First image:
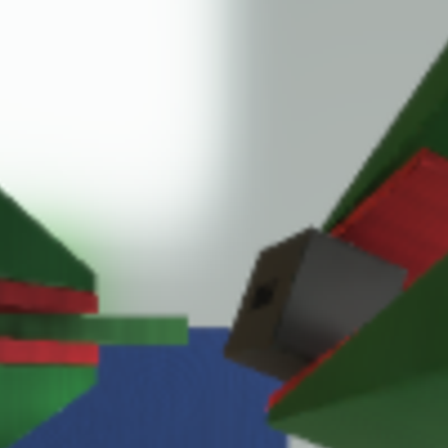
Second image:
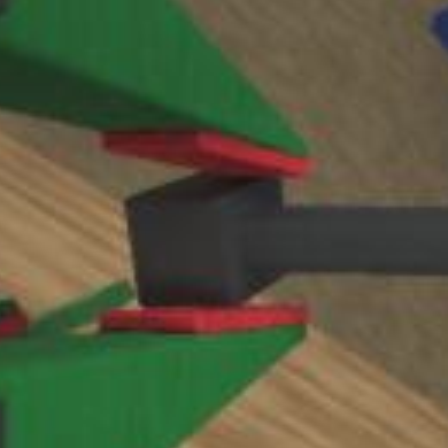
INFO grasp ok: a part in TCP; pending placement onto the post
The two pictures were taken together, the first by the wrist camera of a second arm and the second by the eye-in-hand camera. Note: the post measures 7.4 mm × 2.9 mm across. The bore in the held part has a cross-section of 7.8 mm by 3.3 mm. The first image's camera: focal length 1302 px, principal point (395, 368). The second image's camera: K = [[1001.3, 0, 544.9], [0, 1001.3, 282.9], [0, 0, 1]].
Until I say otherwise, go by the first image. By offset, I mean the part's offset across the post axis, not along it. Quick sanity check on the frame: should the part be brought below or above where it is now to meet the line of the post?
Below
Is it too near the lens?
No
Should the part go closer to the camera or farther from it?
Closer
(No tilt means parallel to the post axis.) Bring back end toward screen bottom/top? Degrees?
Toward screen top, 21°
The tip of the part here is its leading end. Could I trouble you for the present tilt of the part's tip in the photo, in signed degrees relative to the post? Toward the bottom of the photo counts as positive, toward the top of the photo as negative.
-21°
